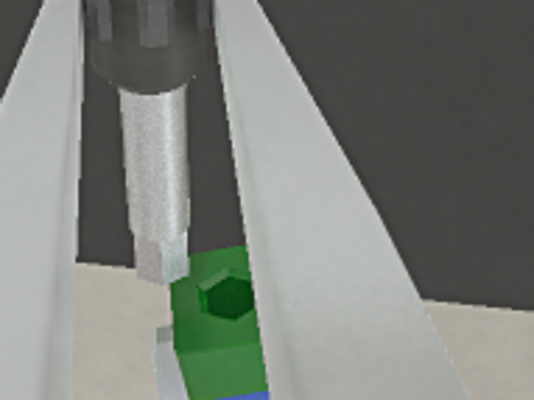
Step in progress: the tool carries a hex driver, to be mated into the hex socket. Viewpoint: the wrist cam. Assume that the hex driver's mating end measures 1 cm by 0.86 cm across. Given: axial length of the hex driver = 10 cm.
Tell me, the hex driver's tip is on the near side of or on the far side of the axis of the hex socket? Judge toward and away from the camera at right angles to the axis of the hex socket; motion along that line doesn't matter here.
Far side
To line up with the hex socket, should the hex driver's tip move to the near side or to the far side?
Near side
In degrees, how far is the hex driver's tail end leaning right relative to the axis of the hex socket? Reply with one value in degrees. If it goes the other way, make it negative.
9.4
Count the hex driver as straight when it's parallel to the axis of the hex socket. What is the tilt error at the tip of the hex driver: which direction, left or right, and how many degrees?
Left, 9.4°
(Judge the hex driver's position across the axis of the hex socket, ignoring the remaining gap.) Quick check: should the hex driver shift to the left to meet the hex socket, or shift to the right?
It should shift to the right.
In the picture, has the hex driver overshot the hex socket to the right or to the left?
It has overshot to the left.
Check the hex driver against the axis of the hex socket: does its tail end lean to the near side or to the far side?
Far side
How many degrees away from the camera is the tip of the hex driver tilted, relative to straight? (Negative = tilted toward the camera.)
-4.4°
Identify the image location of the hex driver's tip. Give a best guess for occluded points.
(162, 269)
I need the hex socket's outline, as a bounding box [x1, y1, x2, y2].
[203, 272, 257, 315]
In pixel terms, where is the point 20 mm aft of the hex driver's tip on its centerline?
(156, 172)
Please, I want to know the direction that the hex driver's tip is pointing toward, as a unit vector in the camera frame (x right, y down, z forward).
[0.05, 0.84, 0.54]
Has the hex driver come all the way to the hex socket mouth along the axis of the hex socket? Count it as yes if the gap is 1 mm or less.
No
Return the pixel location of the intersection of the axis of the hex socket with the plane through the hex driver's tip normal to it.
(222, 260)
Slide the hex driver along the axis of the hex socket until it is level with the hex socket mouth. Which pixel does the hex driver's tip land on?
(171, 301)
